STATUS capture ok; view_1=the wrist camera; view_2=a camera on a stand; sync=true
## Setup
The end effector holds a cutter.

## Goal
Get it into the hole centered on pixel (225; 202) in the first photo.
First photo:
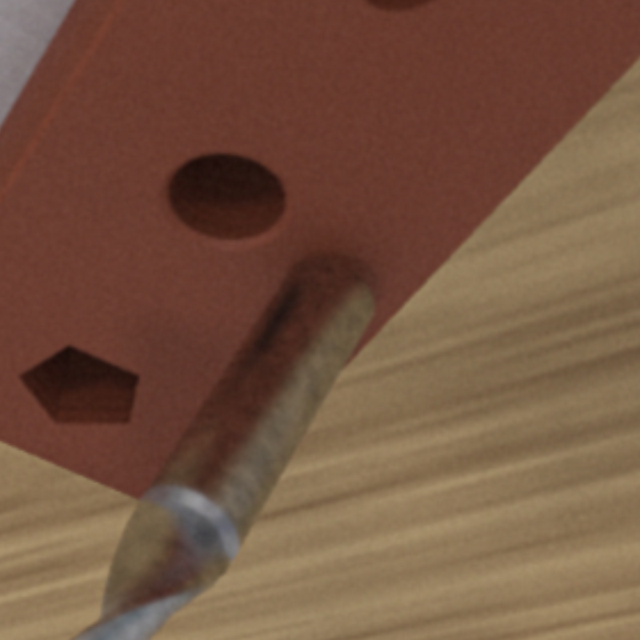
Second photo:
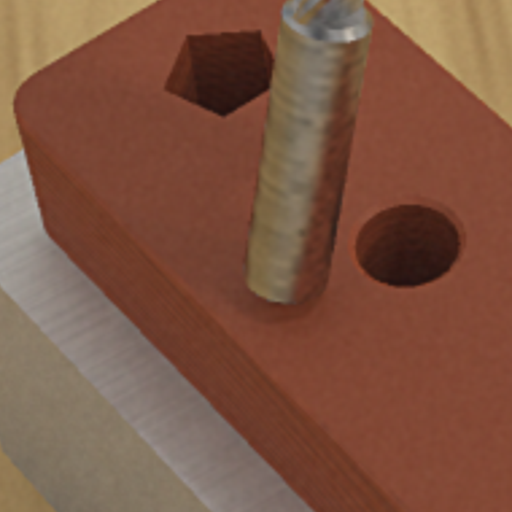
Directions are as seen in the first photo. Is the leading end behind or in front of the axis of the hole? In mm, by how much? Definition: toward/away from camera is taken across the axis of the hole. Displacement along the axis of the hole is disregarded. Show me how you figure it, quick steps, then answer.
The first photo: leading end at (332, 290), hole at (225, 202)
The second photo: leading end at (284, 282), hole at (407, 241)
Let g be the gap along the axis, d the offset away from the first photo's camera, and s the offset to the right in the first photo
s ≈ 10.1 mm
In the first photo it looks 6.4 mm out along the axis: 0.69 g + 0.73 d - 0.04 s = 6.4
In the second photo it looks -12.2 mm across the axis (right is positive): -0.86 d - 0.51 s = -12.2
Solving: g = 1.2 mm, d = 8.2 mm
So: 8.2 mm behind

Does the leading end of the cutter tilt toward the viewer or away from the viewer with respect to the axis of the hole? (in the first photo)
Away

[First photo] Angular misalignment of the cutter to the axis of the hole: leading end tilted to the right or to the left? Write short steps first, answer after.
Leading end at (332, 290)
30 mm back along its center line: (193, 518)
If it were straight, that would be at (311, 571)
The difference has a component of 123.4 px to the left
At about 13.18 px/mm, that's 123.4 / 13.18 = 9.4 mm
Its back end leans asin(9.4 / 30) = 18° that way, so its leading end points to the right
So: Right
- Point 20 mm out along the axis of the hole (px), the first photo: (201, 374)
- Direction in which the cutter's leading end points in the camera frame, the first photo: [0.49, -0.54, 0.68]
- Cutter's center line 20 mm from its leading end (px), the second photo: (311, 114)
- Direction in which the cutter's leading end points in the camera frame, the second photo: [-0.20, 0.82, 0.54]
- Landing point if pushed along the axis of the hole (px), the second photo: (285, 290)
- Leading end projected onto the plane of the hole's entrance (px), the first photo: (333, 280)
